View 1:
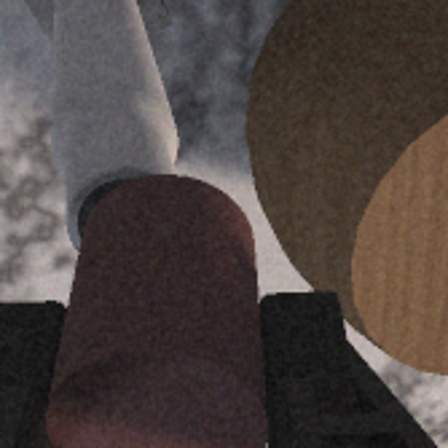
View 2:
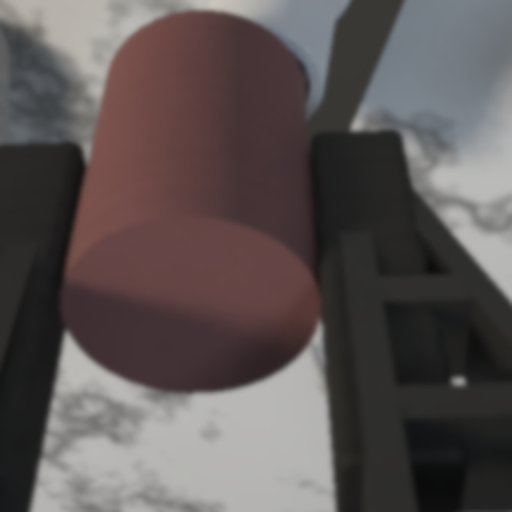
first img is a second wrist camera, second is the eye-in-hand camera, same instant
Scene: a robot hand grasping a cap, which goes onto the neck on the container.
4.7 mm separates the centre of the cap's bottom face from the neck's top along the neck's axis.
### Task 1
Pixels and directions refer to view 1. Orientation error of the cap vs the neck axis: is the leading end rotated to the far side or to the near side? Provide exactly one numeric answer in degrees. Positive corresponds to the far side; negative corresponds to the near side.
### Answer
-2
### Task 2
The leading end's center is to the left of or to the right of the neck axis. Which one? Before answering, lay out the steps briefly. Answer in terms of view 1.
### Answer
Leading end at [168, 247], neck at [126, 222]
Gap along the axis ≈ 4.7 mm
Pushed straight on, it lands at [164, 229]
Its miss has a component of 35.4 px right
Scale that way ≈ 7.63 px/mm
Offset = 35.4 / 7.63 = 4.6 mm
Answer: Right
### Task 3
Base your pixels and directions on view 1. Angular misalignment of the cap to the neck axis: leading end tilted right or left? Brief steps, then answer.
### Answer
Leading end at [168, 247]
30 mm back along its center line: [157, 421]
If it were straight, that would be at [205, 407]
The difference has a component of 50.0 px left
At about 10.11 px/mm, that's 50.0 / 10.11 = 4.9 mm
Its rear end leans asin(4.9 / 30) = 9° that way, so its leading end points right
Answer: Right
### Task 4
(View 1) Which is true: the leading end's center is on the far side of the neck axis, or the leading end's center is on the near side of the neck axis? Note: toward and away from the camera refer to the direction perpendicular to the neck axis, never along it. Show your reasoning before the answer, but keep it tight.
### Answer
View 1: leading end at [168, 247], neck at [126, 222]
View 2: leading end at [205, 92], neck at [255, 82]
Let g be the gap along the axis, d the offset away from view 1's camera, and s the offset to the right in view 1
s ≈ 4.6 mm
In view 1 it looks 4.0 mm out along the axis: 0.5 g + 0.86 d - 0.04 s = 4.0
In view 2 it looks 2.5 mm out along the axis: 0.64 g - 0.73 d + 0.24 s = 2.5
Solving: g = 4.6 mm, d = 2.2 mm
Answer: Far side
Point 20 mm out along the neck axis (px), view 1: [140, 312]
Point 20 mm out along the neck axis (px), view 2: [223, 206]
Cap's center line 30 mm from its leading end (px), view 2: [191, 299]
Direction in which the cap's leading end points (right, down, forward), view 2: [0.00, -0.57, 0.82]
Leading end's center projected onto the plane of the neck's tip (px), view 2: [213, 67]
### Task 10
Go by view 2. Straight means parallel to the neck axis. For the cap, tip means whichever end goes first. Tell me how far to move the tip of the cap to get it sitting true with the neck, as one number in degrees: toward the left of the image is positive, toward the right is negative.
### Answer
-8°
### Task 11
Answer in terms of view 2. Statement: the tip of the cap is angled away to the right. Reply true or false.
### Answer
false
